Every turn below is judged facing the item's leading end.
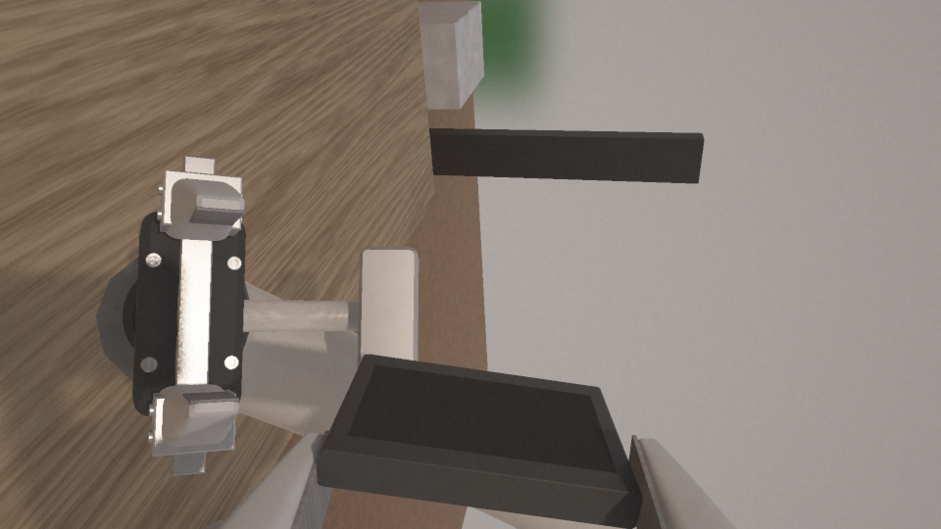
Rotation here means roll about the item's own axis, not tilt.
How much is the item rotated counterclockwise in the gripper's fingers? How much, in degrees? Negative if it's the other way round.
8
